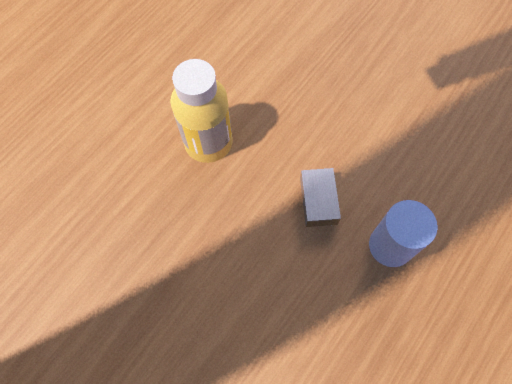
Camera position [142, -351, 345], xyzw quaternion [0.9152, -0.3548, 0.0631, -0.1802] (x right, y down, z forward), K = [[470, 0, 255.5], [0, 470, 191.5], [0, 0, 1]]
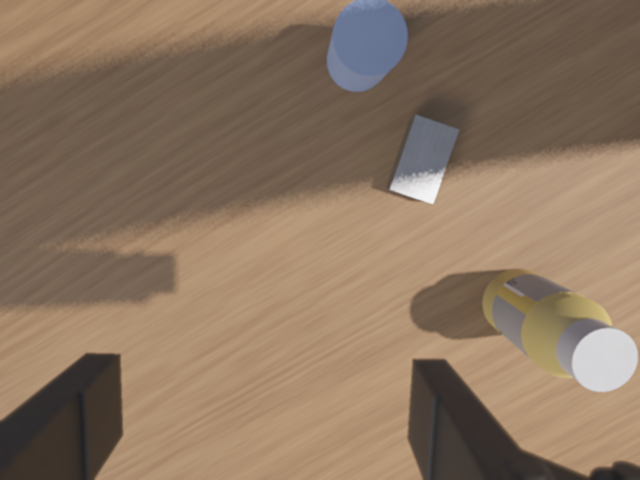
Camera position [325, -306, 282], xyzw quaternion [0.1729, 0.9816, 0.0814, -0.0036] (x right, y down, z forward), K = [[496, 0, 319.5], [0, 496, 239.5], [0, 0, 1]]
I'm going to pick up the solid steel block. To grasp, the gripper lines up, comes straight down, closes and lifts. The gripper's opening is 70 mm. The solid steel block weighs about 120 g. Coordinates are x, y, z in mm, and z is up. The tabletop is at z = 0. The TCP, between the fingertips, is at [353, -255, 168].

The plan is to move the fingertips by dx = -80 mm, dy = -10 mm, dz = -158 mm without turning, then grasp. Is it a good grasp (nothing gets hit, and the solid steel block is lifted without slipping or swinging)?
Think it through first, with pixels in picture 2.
Open fingertips: [353, 196] and [479, 200]
Their height above the table: 10 mm
Way in: clear.
The fingers overlap it by 5 mm from their tips.
Width at the pads: 26 mm
Once gripped, the pads press on it about 5° from head-on.
Weight: about 120 g
Center of mass: [421, 159], 17 mm horizontally from the middle of where it's gripped
The pads can hold that.
Answer: Yes
